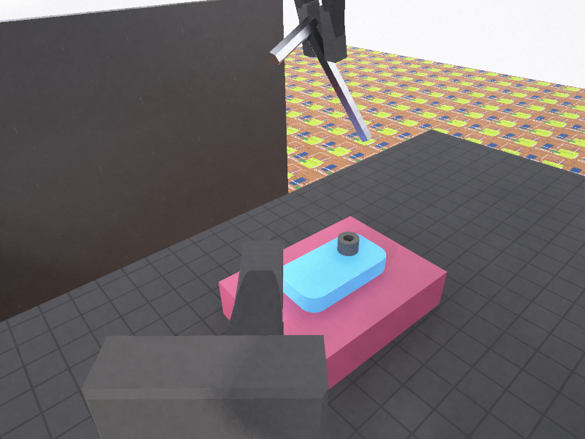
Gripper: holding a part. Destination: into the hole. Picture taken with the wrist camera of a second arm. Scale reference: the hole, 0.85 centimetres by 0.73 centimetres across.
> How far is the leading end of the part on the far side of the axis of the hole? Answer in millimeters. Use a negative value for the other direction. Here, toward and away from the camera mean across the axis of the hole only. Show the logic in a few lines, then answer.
Tip at (366, 138), hole at (348, 237)
Gap along the axis ≈ 70.7 mm
Pushed straight in, it lands at (358, 228)
Its miss has a component of 10.1 px away from the camera
Scale that way ≈ 0.79 px/mm
Offset = 10.1 / 0.79 = 12.8 mm
Answer: +12.8
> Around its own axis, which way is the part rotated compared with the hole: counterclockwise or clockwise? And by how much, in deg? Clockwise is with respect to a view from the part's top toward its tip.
Can't tell exactly from this view: somewhere between 21° clockwise and 14° counterclockwise. A closer look or another angle would help.
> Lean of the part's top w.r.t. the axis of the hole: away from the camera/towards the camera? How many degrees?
14° towards
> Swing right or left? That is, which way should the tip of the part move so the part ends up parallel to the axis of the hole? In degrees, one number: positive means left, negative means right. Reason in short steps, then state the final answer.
Tip at (366, 138)
50 mm back along its center line: (332, 72)
If it were straight, that would be at (373, 56)
The difference has a component of 39.6 px left
At about 1.75 px/mm, that's 39.6 / 1.75 = 22.6 mm
Its top leans asin(22.6 / 50) = 27° that way, so its tip points right
Answer: +27
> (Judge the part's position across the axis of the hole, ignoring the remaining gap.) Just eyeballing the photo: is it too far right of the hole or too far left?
It's too far right.
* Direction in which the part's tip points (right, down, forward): [0.50, 0.64, 0.59]
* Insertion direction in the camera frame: [0.02, 0.83, 0.55]
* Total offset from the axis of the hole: 14.5 mm
